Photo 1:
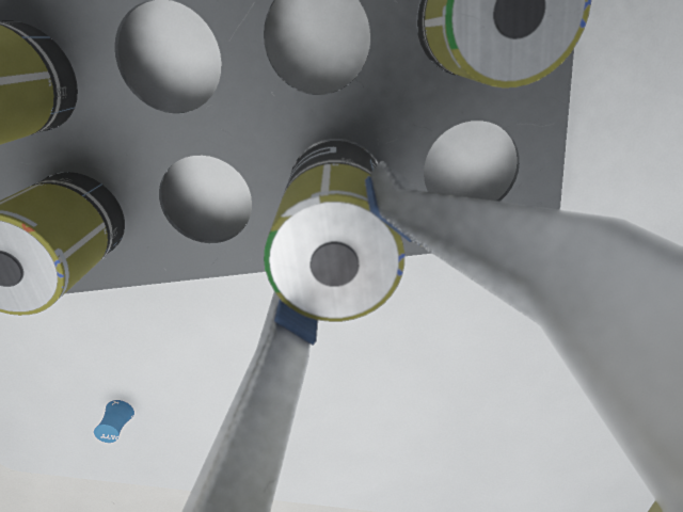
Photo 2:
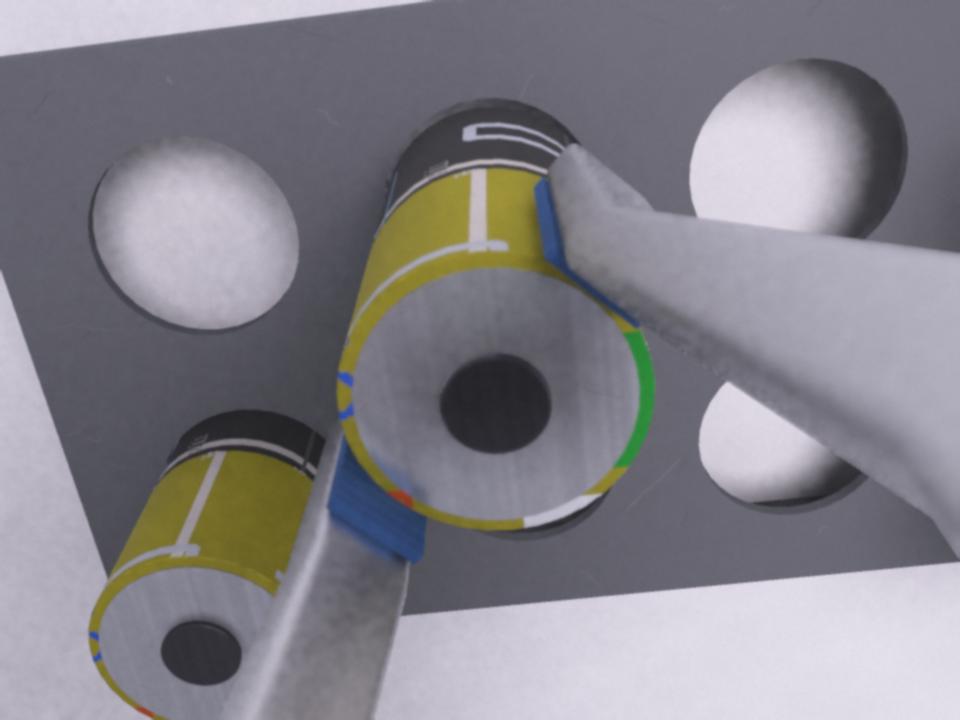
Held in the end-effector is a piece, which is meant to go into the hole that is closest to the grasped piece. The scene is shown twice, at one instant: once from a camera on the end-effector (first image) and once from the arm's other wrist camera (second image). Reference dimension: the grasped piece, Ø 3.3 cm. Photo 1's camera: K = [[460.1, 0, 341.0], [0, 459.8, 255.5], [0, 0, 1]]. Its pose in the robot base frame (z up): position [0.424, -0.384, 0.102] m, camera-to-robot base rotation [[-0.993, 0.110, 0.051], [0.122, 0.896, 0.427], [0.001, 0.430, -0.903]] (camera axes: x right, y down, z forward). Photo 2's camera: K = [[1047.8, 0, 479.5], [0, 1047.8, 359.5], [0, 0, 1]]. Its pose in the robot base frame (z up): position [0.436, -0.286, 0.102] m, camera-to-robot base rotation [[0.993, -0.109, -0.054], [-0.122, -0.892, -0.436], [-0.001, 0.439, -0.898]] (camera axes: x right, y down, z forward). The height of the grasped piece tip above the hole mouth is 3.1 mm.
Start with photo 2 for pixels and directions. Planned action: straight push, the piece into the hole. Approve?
Yes. It's lined up and straight, so guide it straight in.
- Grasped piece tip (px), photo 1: (336, 187)
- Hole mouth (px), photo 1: (336, 185)
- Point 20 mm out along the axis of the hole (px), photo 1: (335, 204)
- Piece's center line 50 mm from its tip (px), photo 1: (334, 244)
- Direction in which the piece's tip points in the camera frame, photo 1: [0.00, -0.42, 0.91]
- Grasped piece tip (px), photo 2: (491, 212)
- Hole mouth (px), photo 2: (491, 205)
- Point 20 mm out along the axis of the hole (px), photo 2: (492, 248)
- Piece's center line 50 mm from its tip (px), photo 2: (494, 354)
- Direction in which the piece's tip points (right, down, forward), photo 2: [0.00, -0.45, 0.89]
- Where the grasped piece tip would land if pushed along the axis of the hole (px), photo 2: (491, 206)
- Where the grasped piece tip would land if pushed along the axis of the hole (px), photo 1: (336, 185)
